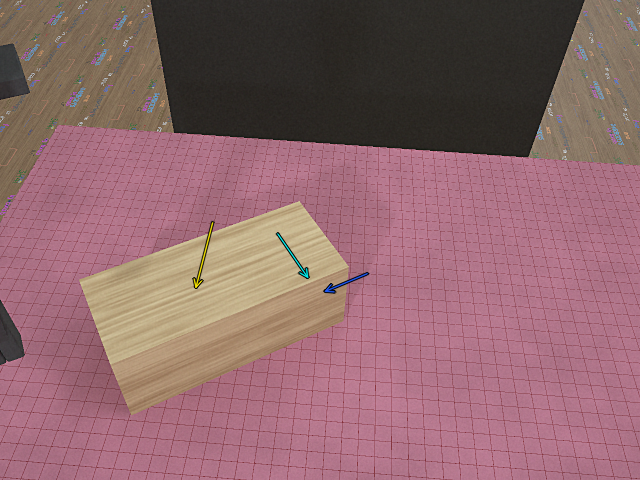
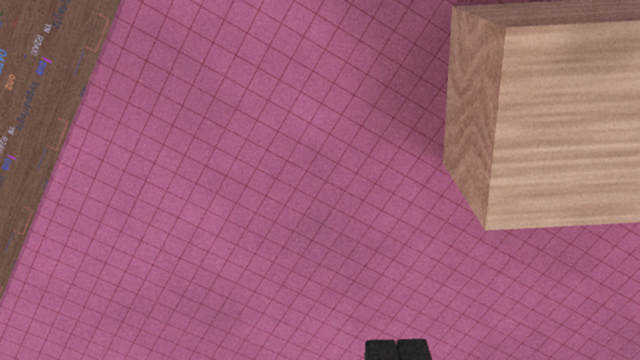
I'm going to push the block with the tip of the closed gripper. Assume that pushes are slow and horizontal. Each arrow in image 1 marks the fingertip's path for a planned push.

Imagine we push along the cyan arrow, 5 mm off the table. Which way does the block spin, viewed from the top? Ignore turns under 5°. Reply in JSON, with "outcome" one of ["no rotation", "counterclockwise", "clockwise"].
{"outcome": "clockwise"}
